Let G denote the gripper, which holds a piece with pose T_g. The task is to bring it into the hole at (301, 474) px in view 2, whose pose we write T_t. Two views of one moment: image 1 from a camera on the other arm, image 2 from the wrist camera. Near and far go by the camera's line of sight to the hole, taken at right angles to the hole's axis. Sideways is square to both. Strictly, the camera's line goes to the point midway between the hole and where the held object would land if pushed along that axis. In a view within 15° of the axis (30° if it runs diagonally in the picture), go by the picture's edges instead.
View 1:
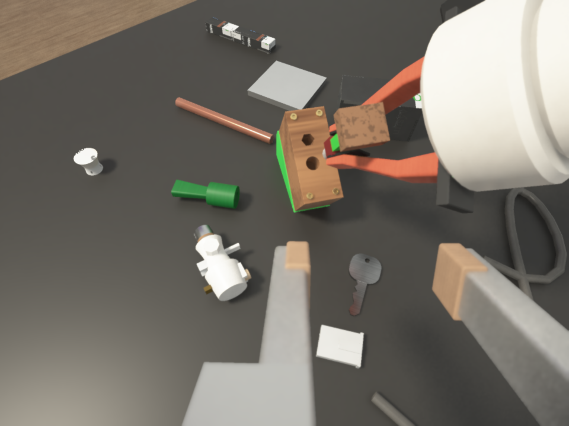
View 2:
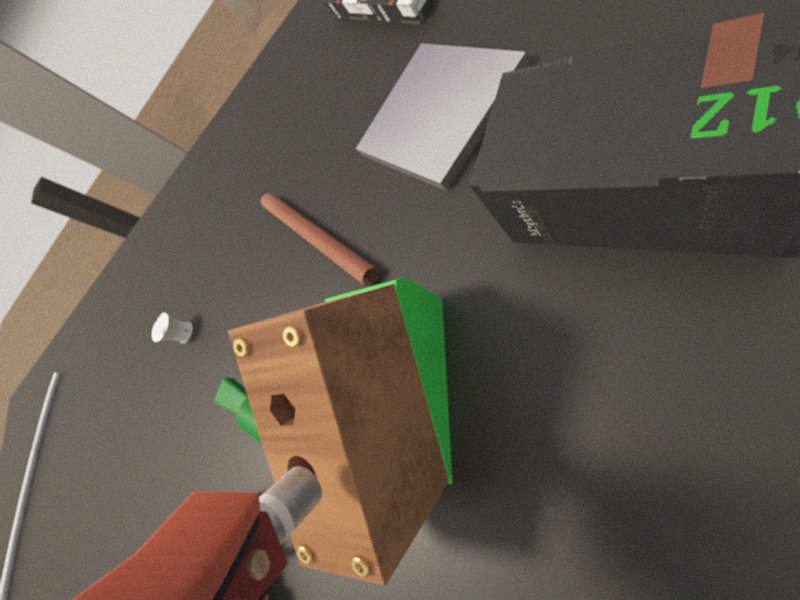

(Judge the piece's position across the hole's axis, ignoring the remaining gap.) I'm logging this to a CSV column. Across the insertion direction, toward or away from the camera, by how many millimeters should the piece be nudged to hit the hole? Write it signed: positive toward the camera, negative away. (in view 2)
-11.6
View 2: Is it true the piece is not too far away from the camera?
Yes
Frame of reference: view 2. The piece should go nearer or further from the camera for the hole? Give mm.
Further, 11.6 mm.
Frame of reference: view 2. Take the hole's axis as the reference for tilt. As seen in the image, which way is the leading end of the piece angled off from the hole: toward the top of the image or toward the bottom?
top
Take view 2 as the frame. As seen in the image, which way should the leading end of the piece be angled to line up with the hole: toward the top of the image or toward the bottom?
bottom
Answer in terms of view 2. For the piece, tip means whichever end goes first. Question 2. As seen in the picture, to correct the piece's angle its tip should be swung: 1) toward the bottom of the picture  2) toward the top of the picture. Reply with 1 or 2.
1
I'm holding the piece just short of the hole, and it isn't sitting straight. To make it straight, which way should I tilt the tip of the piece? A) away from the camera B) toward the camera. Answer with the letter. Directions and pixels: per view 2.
A
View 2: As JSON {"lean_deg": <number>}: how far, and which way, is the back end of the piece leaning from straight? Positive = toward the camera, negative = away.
{"lean_deg": -3.1}
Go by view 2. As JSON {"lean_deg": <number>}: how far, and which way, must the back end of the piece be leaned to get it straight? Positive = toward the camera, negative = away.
{"lean_deg": 3.1}
